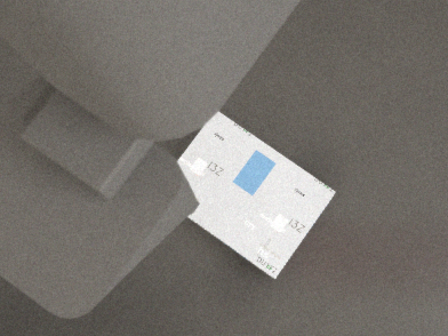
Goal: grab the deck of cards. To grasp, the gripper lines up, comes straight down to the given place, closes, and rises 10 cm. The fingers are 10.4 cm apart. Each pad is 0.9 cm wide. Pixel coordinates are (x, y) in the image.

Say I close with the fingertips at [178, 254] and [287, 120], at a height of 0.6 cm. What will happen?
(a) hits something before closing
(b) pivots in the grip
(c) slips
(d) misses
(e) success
e
